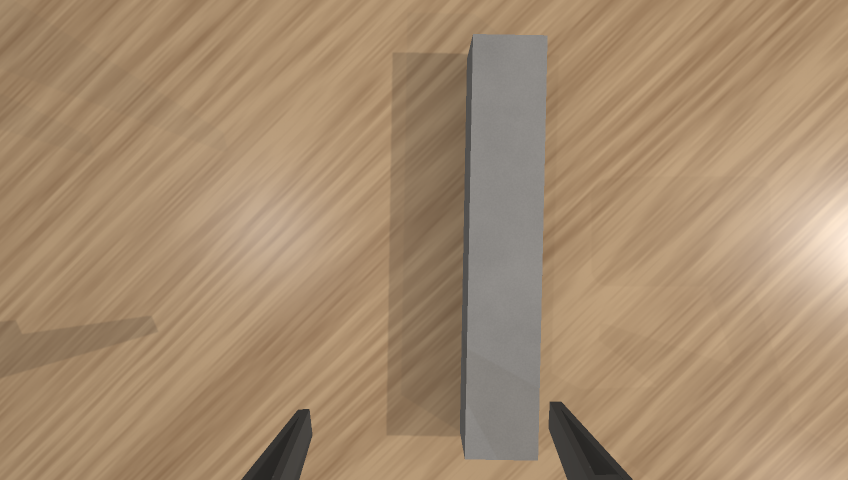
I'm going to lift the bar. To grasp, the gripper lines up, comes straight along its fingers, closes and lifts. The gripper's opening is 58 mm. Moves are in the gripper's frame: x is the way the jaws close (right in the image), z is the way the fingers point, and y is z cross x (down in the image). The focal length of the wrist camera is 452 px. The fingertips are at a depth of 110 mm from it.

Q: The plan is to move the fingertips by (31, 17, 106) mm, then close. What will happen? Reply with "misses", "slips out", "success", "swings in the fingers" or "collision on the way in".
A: success

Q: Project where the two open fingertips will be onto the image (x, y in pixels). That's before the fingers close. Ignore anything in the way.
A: (431, 303) and (552, 299)

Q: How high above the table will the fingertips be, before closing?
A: 10 mm

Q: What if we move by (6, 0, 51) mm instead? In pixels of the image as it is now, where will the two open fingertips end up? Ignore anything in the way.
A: (361, 325) and (526, 320)
